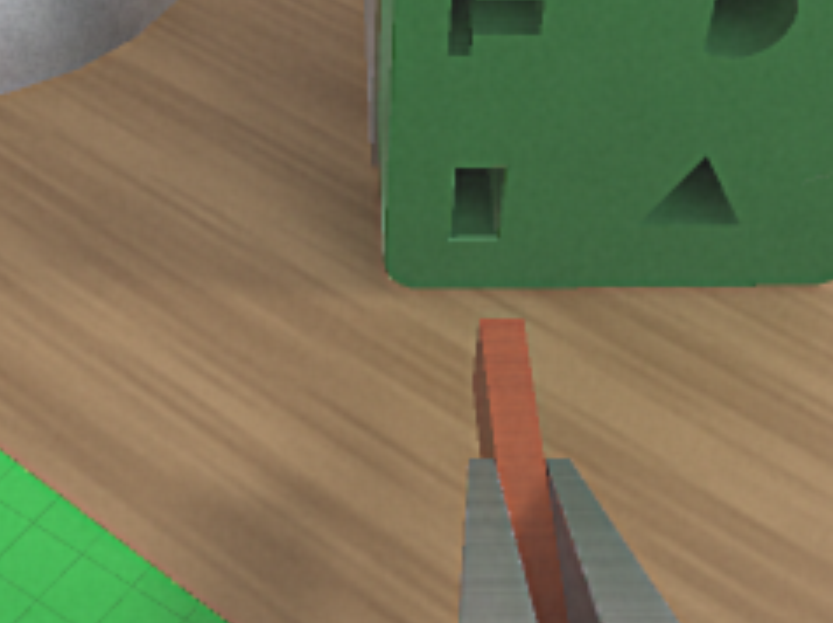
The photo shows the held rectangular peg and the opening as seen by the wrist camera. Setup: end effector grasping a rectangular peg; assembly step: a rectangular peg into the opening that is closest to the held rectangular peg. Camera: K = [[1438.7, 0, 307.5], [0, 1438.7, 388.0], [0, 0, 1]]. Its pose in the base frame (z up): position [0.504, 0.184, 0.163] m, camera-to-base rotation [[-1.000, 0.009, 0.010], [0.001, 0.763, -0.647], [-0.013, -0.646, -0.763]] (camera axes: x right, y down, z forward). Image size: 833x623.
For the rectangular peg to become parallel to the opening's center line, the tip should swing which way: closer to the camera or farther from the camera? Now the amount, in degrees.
Farther, 0.2 deg
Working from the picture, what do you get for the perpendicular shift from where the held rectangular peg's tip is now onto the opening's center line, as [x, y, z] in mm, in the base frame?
[-1.1, 0.0, -10.1]
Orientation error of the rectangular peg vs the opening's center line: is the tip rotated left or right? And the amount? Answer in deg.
Left, 0.5 deg
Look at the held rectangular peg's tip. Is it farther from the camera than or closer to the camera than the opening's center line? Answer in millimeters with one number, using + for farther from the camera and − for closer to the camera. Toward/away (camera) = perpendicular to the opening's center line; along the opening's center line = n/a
-10.2
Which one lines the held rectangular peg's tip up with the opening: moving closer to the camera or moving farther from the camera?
Farther
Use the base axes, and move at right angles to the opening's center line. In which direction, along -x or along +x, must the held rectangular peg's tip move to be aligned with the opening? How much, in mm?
-x, 1.1 mm
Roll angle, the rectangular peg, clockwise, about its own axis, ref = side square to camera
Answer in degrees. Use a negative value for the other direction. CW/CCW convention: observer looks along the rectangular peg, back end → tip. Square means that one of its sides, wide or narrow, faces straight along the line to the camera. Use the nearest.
9.7
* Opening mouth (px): (477, 205)
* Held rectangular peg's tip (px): (497, 351)
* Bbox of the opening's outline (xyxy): [450, 169, 505, 239]
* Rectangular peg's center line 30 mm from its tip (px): (523, 553)
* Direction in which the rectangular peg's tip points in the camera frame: [-0.01, -0.76, 0.65]
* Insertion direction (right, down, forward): [0.00, -0.76, 0.65]
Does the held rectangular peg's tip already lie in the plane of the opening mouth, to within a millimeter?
No
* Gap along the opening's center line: 37.8 mm
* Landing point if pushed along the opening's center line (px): (474, 152)
